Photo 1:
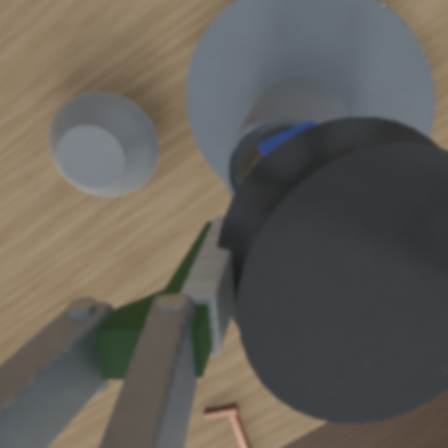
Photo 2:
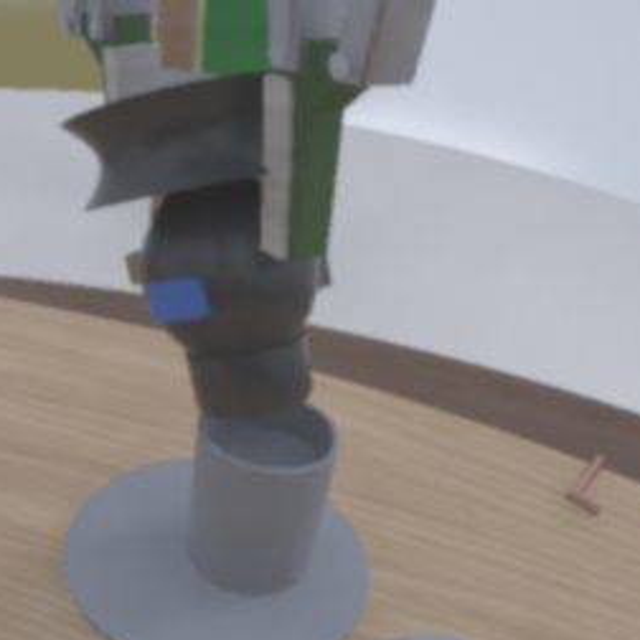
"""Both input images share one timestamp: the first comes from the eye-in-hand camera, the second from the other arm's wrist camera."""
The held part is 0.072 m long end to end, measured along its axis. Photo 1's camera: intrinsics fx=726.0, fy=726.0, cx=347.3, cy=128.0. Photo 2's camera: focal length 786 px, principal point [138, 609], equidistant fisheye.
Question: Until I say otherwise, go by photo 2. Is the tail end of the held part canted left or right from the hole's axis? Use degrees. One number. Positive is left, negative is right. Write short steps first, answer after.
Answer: Tip at [255, 400]
50 mm back along its center line: [212, 192]
If it were straight, that would be at [282, 202]
The difference has a component of 74.5 px left
At about 4.73 px/mm, that's 74.5 / 4.73 = 15.8 mm
Its tail end leans asin(15.8 / 50) = 18° that way, so its tip points right
Answer: 18

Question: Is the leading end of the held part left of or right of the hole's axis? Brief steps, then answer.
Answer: Tip at [255, 400], hole at [269, 427]
Gap along the axis ≈ 8.1 mm
Pushed straight in, it lands at [251, 427]
Its miss has a component of 18.0 px left
Scale that way ≈ 4.1 px/mm
Offset = 18.0 / 4.1 = 4.4 mm
Answer: left

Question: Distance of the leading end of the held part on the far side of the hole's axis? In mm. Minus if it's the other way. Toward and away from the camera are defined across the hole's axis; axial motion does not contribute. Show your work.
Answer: Photo 2: tip at [255, 400], hole at [269, 427]
Photo 1: tip at [285, 172], hole at [283, 174]
Let g be the gap along the axis, d the offset away from photo 2's camera, and s the offset to the right in photo 2
s ≈ -4.4 mm
In photo 2 it looks 5.9 mm out along the axis: 0.82 g + 0.57 d + 0.01 s = 5.9
In photo 1 it looks 0.5 mm across the axis (right is positive): 0.93 d - 0.37 s = 0.5
Solving: g = 8.1 mm, d = -1.2 mm
Answer: -1.2

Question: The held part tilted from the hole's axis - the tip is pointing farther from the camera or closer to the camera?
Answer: closer
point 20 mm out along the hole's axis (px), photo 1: [272, 204]
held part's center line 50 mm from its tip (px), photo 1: [347, 243]
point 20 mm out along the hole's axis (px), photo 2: [281, 358]
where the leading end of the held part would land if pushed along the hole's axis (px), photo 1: [289, 161]

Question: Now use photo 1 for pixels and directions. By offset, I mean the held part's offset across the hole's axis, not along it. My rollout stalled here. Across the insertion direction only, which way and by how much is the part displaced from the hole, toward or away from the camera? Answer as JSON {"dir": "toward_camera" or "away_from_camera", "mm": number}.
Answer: {"dir": "toward_camera", "mm": 4.5}

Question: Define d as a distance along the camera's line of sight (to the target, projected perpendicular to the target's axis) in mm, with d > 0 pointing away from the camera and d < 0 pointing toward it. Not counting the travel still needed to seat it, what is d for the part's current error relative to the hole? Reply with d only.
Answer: -4.5

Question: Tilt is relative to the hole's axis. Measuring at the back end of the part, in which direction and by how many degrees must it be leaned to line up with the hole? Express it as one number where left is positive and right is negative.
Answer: +21°

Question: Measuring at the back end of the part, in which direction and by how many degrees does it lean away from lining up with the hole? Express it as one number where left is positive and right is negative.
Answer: -21°

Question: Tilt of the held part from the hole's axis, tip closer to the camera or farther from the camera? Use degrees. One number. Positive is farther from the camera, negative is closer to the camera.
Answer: 12

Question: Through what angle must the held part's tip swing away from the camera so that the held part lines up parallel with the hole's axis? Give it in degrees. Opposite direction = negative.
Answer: -12
